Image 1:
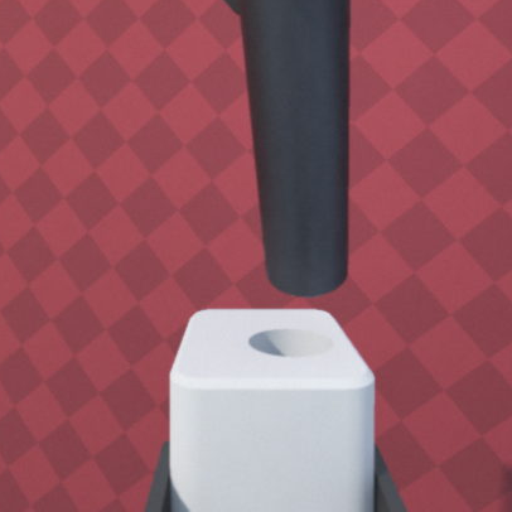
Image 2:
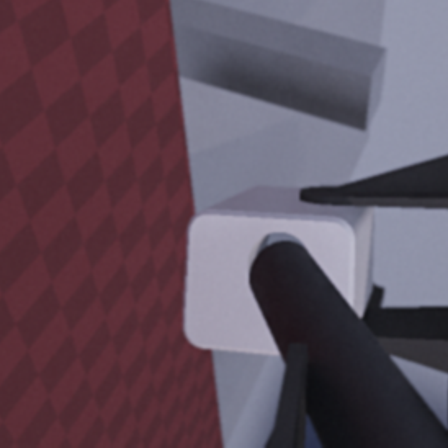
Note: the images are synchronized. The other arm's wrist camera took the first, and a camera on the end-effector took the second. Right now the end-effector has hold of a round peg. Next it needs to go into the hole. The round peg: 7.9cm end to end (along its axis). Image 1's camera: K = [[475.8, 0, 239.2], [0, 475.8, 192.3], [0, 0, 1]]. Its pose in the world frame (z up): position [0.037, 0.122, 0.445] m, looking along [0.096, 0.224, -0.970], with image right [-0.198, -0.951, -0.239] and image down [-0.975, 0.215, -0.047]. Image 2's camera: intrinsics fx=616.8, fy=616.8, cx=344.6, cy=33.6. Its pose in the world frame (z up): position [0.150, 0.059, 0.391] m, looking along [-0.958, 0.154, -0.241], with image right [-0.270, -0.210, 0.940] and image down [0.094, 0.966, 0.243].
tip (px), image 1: (306, 274)
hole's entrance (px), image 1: (290, 341)
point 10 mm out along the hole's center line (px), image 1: (290, 289)
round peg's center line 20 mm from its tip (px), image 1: (302, 176)
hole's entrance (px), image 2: (279, 266)
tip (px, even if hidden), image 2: (280, 271)
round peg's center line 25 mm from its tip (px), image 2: (312, 324)
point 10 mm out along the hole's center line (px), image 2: (268, 277)
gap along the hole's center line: 13.6 mm
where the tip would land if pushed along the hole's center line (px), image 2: (295, 256)
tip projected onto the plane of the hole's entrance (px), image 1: (306, 348)
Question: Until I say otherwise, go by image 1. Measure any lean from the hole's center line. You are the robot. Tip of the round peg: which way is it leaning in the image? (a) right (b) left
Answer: a
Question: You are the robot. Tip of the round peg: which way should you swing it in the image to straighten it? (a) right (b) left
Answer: b
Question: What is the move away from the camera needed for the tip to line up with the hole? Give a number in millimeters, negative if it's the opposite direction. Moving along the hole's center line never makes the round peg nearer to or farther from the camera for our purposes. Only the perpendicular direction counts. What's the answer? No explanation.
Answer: 3.4
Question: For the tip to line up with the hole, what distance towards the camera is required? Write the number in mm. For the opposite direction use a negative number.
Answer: -3.4
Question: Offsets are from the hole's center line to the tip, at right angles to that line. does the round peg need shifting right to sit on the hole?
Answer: no
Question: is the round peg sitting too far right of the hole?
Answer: yes
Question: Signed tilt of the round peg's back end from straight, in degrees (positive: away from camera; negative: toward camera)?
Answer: -29°
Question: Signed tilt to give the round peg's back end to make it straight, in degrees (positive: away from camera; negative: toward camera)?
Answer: +29°
